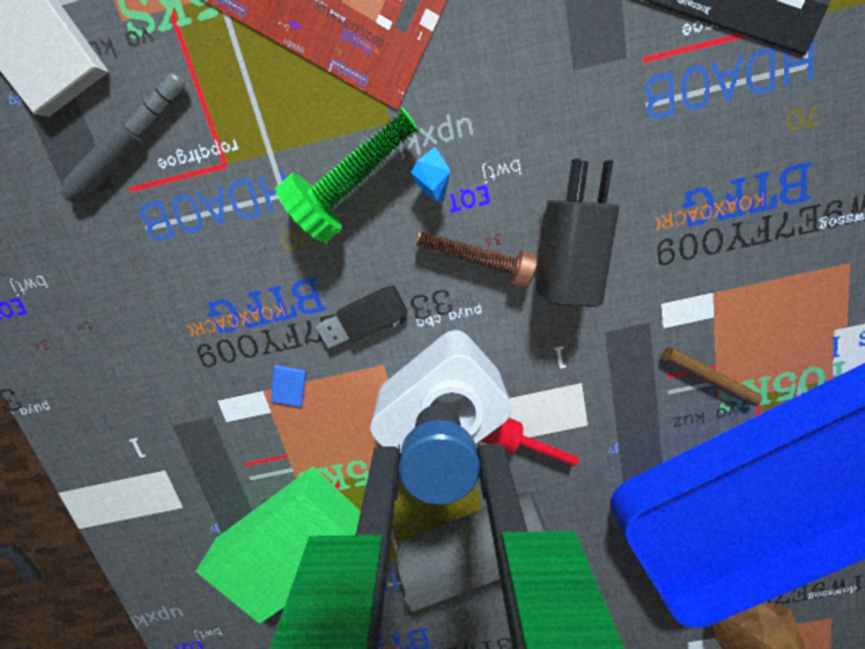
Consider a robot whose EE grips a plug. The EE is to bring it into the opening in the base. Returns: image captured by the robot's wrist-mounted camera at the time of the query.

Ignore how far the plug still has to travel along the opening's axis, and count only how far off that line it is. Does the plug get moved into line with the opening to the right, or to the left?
right
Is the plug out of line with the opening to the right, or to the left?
left
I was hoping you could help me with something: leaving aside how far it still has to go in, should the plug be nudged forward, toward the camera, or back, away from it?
forward
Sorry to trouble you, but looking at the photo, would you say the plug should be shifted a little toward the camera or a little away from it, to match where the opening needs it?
toward
